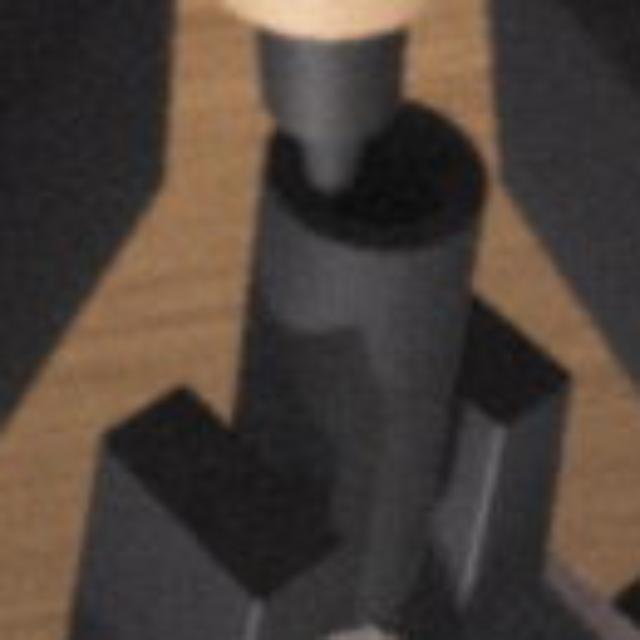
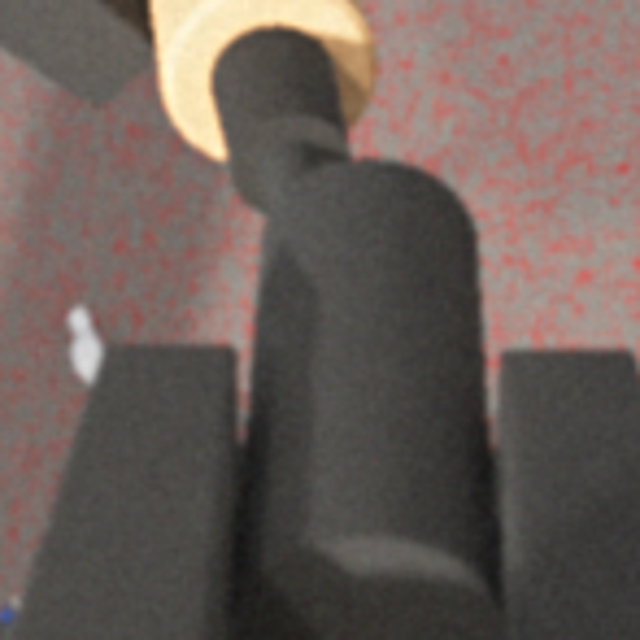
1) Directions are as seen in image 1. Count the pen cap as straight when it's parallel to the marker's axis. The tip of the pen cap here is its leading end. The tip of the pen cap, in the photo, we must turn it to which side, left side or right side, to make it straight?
left
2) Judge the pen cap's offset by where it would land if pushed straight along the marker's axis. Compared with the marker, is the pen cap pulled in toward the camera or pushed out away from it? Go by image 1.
Pushed out
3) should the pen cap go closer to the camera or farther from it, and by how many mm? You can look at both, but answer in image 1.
closer to the camera, 2.5 mm
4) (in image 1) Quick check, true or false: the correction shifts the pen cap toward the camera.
True
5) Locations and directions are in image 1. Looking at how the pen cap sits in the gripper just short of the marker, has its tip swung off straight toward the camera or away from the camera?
Its tip has swung 7° away from the camera.
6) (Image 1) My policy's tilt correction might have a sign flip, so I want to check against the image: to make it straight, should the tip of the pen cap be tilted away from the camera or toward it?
The tip should be tilted toward the camera.
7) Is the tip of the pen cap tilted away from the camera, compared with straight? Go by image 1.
Yes
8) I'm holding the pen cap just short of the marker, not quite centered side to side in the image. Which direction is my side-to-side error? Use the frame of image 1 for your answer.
Rightward.
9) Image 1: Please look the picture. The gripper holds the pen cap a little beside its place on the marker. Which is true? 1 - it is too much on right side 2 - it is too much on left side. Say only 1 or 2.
1
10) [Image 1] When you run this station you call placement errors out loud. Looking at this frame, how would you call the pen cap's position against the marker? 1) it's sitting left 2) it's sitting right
2
